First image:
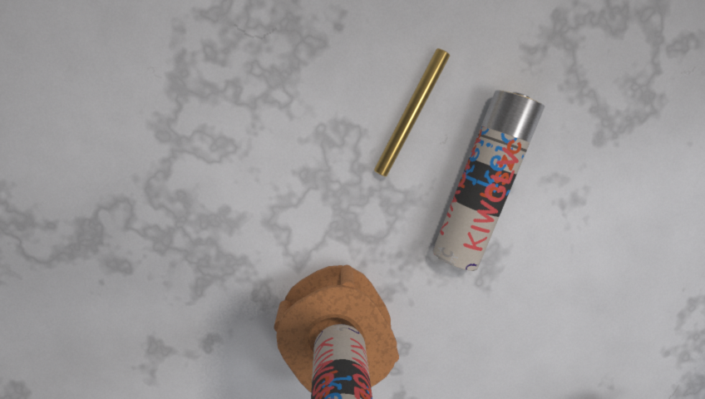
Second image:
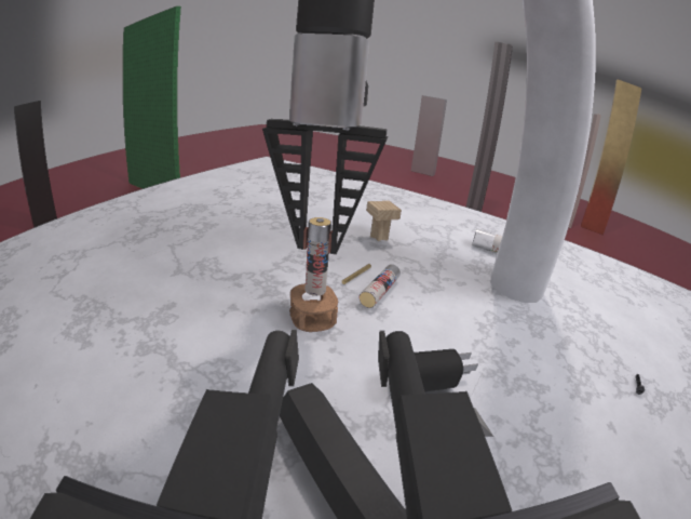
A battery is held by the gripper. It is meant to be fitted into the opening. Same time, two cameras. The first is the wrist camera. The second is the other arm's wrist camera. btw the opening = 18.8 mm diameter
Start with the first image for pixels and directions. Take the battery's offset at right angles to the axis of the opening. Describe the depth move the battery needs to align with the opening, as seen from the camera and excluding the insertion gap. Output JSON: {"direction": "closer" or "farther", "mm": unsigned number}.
{"direction": "farther", "mm": 1}

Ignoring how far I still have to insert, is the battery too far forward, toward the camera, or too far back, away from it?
It's too far forward.

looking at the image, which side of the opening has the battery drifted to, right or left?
right

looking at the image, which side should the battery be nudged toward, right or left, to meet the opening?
left

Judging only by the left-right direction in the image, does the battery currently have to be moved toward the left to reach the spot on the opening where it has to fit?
Yes
